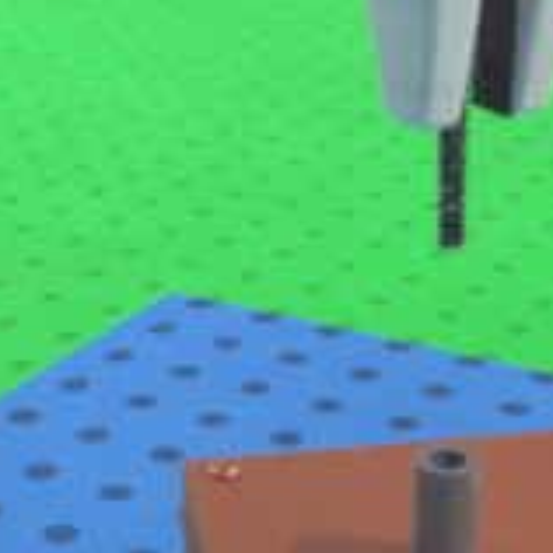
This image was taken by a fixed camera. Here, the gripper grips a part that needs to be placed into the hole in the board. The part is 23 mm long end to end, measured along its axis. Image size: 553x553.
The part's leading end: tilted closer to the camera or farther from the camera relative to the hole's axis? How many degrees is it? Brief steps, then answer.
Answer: If it were straight, the part would be seen about 69° from end-on
It's seen about 90° from end-on
Its back end leans 90 - 69 = 21° farther from the camera, so its leading end points closer to the camera
Final answer: closer, 21 degrees
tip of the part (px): (451, 249)
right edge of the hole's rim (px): (467, 460)
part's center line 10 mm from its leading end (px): (452, 162)
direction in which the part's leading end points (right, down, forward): [-0.01, 1.00, 0.02]

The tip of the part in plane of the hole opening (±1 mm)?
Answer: no
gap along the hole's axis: 27.3 mm
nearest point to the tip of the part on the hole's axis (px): (455, 248)
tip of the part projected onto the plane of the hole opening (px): (442, 460)
